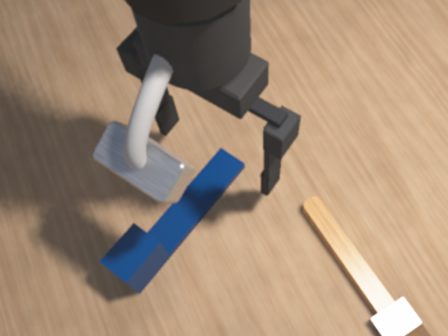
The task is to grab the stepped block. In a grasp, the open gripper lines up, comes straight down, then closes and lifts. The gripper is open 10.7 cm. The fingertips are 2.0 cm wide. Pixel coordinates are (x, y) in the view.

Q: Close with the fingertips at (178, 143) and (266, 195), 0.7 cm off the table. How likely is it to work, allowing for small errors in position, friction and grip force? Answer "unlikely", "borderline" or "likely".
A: borderline
